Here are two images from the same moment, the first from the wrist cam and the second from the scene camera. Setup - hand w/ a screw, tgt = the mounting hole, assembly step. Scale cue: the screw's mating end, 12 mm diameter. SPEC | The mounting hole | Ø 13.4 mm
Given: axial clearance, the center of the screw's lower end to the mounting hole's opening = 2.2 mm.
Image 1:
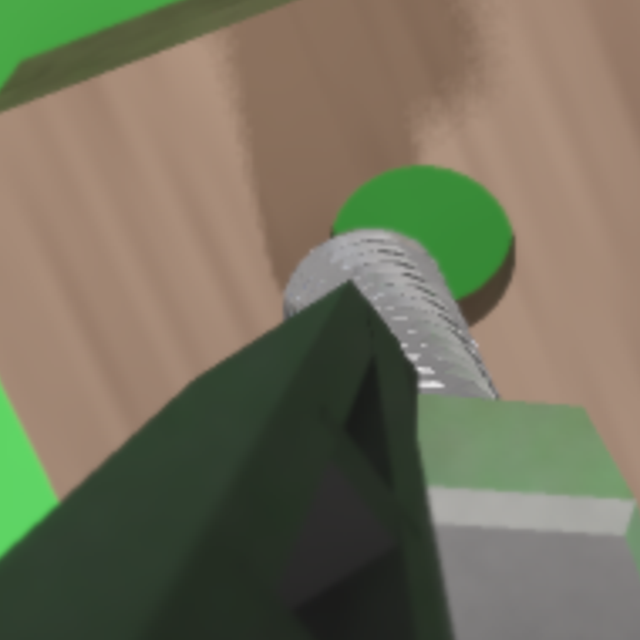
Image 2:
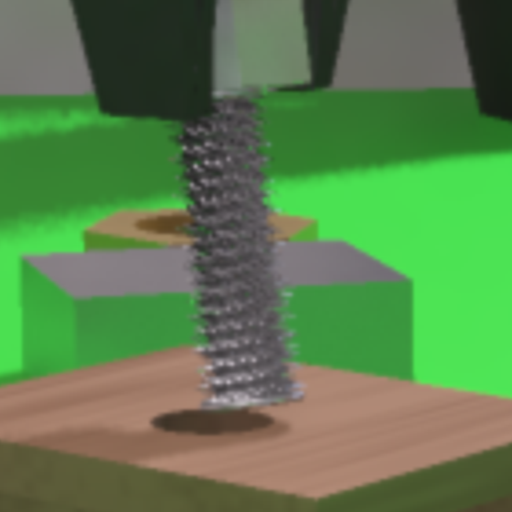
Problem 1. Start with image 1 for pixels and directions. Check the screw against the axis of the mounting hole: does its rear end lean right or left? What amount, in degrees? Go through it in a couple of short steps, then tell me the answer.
Leading end at (363, 303)
30 mm back along its center line: (439, 518)
If it were straight, that would be at (339, 535)
The difference has a component of 99.4 px right
At about 18.04 px/mm, that's 99.4 / 18.04 = 5.5 mm
Its rear end leans asin(5.5 / 30) = 11° that way, so its leading end points left
So: 11 degrees right
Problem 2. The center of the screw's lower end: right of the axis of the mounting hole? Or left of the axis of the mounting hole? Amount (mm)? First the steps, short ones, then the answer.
Leading end at (363, 303), mounting hole at (422, 253)
Gap along the axis ≈ 2.2 mm
Pushed straight in, it lands at (364, 290)
Its miss has a component of 54.5 px left
Scale that way ≈ 13.94 px/mm
Offset = 54.5 / 13.94 = 3.9 mm
So: 3.9 mm left
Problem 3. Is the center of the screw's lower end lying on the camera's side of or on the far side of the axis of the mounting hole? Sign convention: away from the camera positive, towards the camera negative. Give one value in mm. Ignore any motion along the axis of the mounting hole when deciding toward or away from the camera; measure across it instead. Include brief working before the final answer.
Image 1: leading end at (363, 303), mounting hole at (422, 253)
Image 2: leading end at (252, 405), mounting hole at (212, 421)
Let g be the gap along the axis, d the offset away from image 1's camera, and s the offset to the right in image 1
s ≈ -3.9 mm
In image 1 it looks 3.7 mm out along the axis: 0.4 g + 0.92 d + 0.03 s = 3.7
In image 2 it looks 1.7 mm out along the axis: 0.98 g + 0.08 d + 0.2 s = 1.7
Solving: g = 2.3 mm, d = 3.2 mm
So: +3.2
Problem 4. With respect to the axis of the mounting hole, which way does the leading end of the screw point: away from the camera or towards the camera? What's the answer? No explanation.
Away
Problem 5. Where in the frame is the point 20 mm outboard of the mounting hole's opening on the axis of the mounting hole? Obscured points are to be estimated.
(417, 384)
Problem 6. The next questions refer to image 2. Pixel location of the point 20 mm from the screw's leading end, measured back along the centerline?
(230, 224)
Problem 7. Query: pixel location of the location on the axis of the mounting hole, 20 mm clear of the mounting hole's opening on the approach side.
(208, 242)
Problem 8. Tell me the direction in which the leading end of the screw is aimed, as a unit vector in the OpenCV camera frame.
[0.11, 0.99, 0.10]
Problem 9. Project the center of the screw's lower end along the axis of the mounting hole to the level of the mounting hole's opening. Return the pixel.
(253, 425)
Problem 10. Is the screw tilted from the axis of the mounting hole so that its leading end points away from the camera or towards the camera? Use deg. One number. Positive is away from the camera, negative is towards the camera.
-9
